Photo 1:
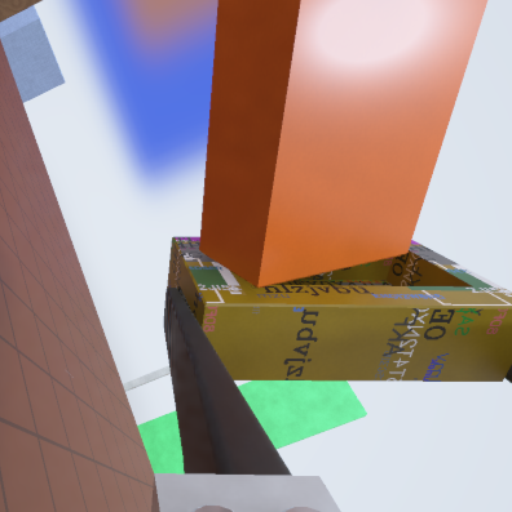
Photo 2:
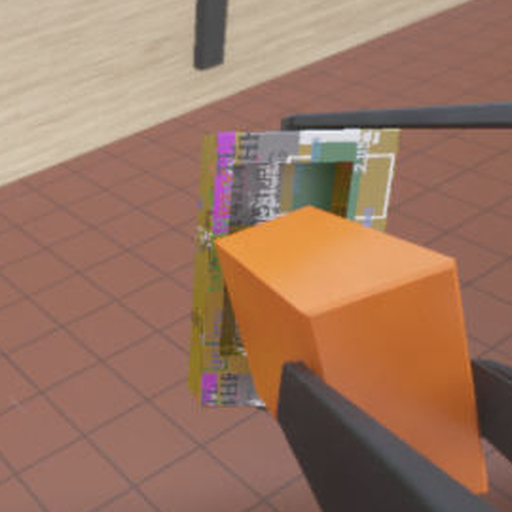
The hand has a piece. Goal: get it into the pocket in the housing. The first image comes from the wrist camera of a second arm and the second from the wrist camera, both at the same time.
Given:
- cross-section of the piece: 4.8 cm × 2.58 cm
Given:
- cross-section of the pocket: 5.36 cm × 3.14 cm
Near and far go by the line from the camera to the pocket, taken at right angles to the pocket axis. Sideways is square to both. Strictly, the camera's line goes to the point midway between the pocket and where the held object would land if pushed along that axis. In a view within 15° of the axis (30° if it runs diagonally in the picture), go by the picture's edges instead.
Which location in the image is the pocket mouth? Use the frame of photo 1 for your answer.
x=337, y=262
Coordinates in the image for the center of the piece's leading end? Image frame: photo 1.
x=299, y=254
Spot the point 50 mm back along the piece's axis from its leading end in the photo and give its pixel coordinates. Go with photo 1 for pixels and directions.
x=340, y=44
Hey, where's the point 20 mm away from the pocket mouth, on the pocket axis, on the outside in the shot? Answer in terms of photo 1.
x=357, y=189
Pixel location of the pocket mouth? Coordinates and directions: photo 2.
x=282, y=264
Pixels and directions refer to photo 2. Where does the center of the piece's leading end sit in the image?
x=280, y=304
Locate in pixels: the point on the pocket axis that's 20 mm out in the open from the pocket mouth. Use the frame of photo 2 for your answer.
x=306, y=276
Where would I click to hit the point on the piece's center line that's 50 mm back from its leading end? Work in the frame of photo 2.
x=353, y=366
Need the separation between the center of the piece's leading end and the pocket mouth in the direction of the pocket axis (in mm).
2.1 mm
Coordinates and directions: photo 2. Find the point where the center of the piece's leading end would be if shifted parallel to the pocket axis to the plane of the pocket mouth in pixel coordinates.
x=278, y=302
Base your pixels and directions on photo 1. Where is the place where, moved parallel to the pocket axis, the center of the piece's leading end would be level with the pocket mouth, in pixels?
x=298, y=261
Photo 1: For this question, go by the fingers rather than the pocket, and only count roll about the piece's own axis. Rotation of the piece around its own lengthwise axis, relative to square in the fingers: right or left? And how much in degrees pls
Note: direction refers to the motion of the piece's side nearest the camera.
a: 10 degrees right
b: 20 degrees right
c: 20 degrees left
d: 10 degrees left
b
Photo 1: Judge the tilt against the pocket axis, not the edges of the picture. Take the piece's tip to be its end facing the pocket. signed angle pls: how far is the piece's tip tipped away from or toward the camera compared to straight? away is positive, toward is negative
+3°
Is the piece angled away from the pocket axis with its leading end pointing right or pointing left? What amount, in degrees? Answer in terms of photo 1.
Right, 2 degrees
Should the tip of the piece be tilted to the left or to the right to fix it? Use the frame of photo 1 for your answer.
The tip should be tilted to the left.
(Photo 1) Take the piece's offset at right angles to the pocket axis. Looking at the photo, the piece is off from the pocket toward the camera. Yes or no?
Yes
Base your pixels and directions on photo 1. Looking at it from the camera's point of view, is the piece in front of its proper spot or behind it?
front
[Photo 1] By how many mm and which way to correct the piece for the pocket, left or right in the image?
9.6 mm right
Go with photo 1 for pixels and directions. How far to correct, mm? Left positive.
-9.6 mm
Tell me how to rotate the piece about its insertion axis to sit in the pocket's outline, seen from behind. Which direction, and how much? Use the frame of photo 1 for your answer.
Clockwise, 20 degrees
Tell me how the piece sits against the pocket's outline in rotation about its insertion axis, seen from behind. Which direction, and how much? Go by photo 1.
Counterclockwise, 20 degrees
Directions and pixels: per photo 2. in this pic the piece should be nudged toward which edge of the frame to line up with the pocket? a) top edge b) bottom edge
a
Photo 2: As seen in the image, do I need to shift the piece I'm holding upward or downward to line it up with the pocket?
upward
